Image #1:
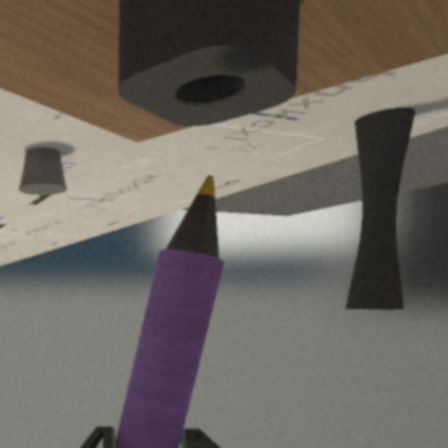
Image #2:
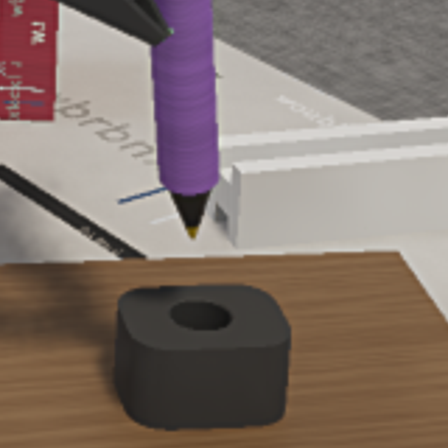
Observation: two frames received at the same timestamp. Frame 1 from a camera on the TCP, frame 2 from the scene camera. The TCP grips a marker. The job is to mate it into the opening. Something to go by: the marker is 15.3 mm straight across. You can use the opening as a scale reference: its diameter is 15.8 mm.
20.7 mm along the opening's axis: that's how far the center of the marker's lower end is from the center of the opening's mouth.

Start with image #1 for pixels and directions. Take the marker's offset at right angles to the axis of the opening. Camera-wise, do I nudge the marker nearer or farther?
farther
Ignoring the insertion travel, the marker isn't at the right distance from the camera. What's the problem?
It's too close to the camera.
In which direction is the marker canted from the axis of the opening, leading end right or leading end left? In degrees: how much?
Right, 12 degrees
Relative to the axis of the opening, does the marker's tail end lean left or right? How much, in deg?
Left, 12 degrees
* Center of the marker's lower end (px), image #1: (210, 176)
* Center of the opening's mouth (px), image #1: (209, 91)
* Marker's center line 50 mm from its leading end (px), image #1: (161, 380)
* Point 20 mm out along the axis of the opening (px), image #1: (207, 176)
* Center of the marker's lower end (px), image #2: (192, 237)
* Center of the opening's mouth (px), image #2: (200, 314)
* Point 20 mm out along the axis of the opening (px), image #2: (204, 243)
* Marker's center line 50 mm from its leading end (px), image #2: (183, 72)
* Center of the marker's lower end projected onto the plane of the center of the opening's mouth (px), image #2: (188, 310)
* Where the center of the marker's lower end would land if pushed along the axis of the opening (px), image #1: (212, 85)
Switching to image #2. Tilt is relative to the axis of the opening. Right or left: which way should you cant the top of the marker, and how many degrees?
Right, 5 degrees
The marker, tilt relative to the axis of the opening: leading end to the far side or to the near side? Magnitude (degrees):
Far side, 11 degrees
